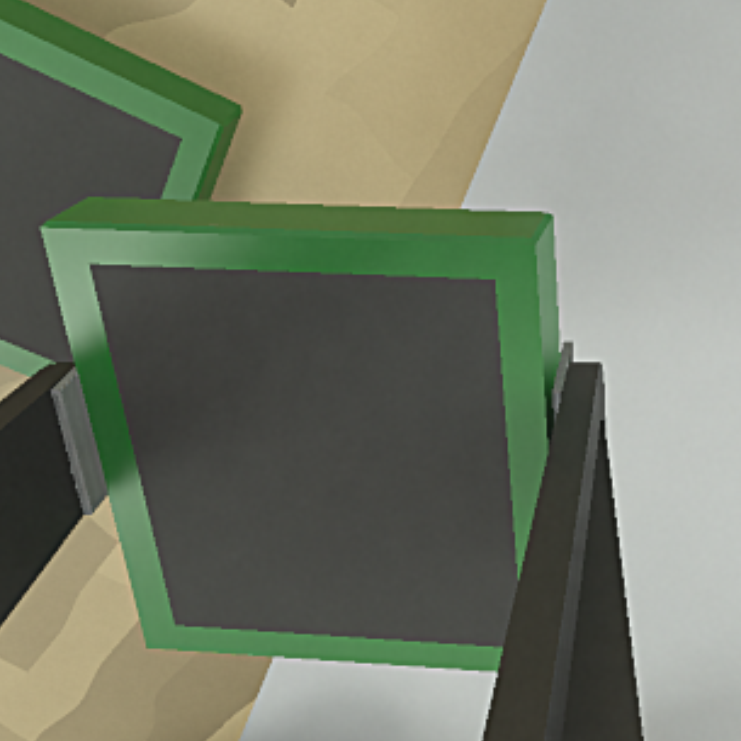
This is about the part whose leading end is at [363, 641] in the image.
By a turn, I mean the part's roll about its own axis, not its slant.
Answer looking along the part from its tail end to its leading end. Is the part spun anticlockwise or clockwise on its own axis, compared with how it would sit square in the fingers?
clockwise
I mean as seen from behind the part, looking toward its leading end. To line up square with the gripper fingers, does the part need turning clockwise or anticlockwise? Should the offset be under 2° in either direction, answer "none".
anticlockwise
